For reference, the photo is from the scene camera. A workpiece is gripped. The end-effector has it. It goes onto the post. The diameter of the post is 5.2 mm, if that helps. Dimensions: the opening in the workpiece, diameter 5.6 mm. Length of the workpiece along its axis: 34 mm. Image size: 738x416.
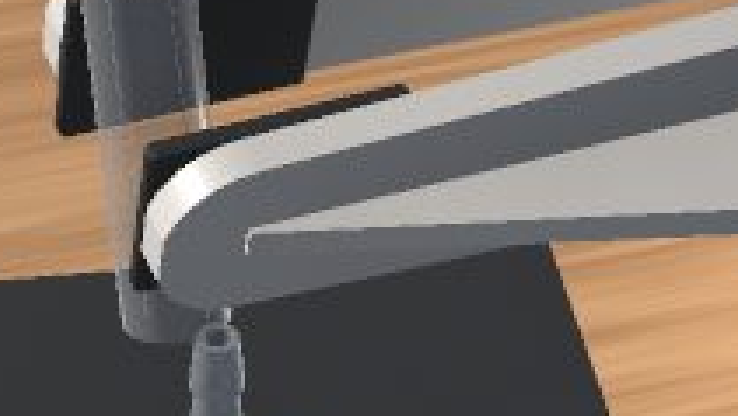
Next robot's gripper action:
Tilt the workpiece's top 6 degrees right and 13 degrees closer to the camera, pivoting on its leading end. Shift the workpiece 0.0037 m right and 0.0009 m closer to the camera. Then push it straight on.
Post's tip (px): [217, 337]
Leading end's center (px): [177, 319]
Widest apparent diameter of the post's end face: 44 px
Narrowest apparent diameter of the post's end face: 29 px
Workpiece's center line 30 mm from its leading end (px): [141, 17]
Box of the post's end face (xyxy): [195, 322, 239, 351]
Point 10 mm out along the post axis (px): [218, 251]
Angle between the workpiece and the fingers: 92 degrees
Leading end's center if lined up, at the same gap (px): [217, 325]
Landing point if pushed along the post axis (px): [177, 331]
